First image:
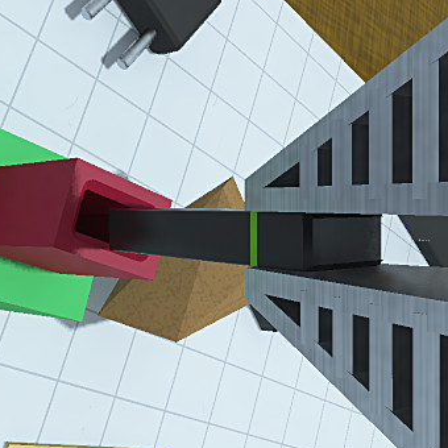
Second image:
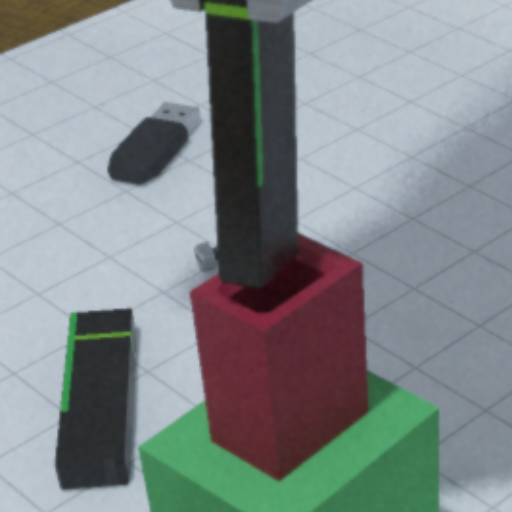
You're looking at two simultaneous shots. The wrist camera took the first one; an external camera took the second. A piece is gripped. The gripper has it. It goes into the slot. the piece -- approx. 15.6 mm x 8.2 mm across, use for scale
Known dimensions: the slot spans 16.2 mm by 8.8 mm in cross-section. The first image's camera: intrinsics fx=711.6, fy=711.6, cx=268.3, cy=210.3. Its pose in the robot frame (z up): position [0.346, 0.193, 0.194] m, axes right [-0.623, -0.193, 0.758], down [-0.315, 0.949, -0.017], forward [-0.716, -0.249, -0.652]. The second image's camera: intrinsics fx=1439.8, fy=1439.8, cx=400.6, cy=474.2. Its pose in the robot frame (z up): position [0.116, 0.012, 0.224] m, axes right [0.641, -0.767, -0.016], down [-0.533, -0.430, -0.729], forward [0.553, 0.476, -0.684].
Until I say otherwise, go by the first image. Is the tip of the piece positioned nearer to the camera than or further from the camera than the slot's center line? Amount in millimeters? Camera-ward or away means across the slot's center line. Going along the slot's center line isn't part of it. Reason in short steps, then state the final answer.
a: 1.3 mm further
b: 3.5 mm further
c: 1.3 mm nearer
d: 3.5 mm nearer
The first image: tip at (141, 228), slot at (117, 221)
The second image: tip at (259, 270), slot at (276, 277)
Let g be the gap along the axis, d the offset away from the first image's camera, and s the offset downward in the first image
s ≈ 1.4 mm
In the first image it looks 4.8 mm out along the axis: 0.61 g + 0.8 d - 0.01 s = 4.8
In the second image it looks 1.4 mm out along the axis: 0.82 g - 0.5 d + 0.28 s = 1.4
Solving: g = 3.3 mm, d = 3.5 mm
Answer: b
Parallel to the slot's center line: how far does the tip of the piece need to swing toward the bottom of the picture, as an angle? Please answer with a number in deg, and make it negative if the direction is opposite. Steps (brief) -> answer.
Tip at (141, 228)
50 mm back along its center line: (309, 237)
If it were straight, that would be at (345, 228)
The difference has a component of 9.1 px toward the bottom of the picture
At about 6.53 px/mm, that's 9.1 / 6.53 = 1.4 mm
Its back end leans asin(1.4 / 50) = 2° that way, so its tip points toward the top of the picture
Answer: 2
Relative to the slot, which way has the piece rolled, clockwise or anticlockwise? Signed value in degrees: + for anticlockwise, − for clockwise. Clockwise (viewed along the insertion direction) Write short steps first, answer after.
Across its tip, its midline runs from (141, 210) to (142, 246)
Matched to the slot, that would run from (146, 211) to (136, 245)
So it's rolled about 19° anticlockwise
Answer: 19
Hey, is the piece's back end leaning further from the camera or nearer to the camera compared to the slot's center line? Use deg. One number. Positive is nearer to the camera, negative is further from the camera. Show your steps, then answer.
If it were straight, the piece would be seen about 39° from end-on
It's seen about 29° from end-on
Its back end leans 39 - 29 = 10° nearer to the camera, so its tip points further from the camera
Answer: 10
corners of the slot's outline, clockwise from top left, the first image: (90, 187), (152, 213), (142, 253), (79, 230)
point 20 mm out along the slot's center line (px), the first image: (184, 221)
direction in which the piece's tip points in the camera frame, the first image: [-0.64, -0.01, 0.77]
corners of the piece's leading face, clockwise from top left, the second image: (221, 283), (259, 250), (295, 257), (260, 291)
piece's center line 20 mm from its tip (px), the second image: (255, 160)
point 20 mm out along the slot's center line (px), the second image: (268, 178)
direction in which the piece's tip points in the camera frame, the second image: [-0.02, 0.83, 0.55]
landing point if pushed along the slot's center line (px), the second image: (261, 286)
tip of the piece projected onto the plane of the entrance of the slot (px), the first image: (131, 228)
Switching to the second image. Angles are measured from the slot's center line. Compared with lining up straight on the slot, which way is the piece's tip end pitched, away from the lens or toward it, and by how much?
Toward the lens, 9°
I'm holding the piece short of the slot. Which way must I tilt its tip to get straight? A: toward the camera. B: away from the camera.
B
